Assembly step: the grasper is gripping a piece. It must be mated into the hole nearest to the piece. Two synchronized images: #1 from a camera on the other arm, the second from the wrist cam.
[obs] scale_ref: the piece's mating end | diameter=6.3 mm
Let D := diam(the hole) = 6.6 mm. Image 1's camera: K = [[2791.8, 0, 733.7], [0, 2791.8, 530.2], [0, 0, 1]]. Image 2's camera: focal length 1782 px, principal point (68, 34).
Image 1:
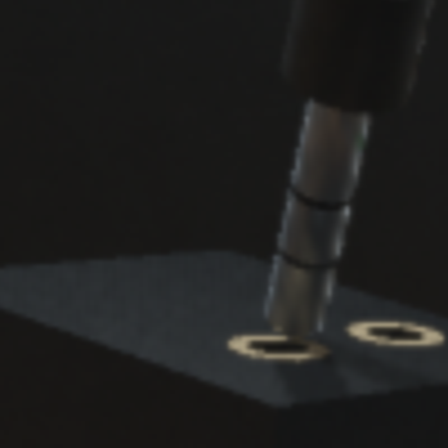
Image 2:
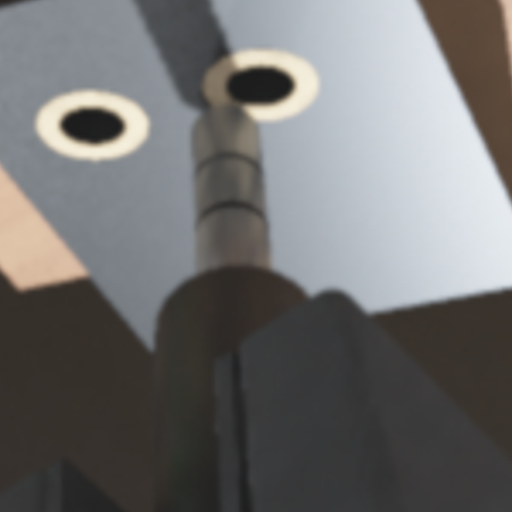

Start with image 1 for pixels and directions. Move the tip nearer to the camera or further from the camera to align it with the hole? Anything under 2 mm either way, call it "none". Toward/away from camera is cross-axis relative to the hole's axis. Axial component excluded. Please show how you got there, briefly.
Image 1: tip at (292, 325), hole at (278, 347)
Image 2: tip at (225, 127), hole at (260, 85)
Let g be the gap along the axis, d the offset away from image 1's camera, and s the offset to the right in image 1
s ≈ 1.3 mm
In image 1 it looks 2.5 mm out along the axis: 0.97 g + 0.23 d = 2.5
In image 2 it looks -3.4 mm across the axis (right is positive): -0.4 d - 0.92 s = -3.4
Solving: g = 1.3 mm, d = 5.5 mm
Answer: nearer
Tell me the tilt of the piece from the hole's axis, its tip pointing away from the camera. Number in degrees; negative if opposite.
21
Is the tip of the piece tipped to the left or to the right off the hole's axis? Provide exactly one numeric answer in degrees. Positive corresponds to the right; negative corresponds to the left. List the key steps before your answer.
Tip at (292, 325)
30 mm back along its center line: (346, 80)
If it were straight, that would be at (313, 42)
The difference has a component of 34.6 px to the right
At about 9.94 px/mm, that's 34.6 / 9.94 = 3.5 mm
Its tail end leans asin(3.5 / 30) = 7° that way, so its tip points to the left
Answer: -7
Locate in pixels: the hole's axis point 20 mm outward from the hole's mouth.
(292, 158)
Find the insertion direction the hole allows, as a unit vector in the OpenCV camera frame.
[-0.11, 0.96, 0.27]
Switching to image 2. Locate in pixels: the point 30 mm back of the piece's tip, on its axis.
(238, 332)
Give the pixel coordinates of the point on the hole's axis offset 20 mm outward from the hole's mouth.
(267, 274)
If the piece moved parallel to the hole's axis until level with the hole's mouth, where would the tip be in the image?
(225, 116)
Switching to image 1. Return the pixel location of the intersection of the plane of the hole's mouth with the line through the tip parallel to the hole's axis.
(291, 337)
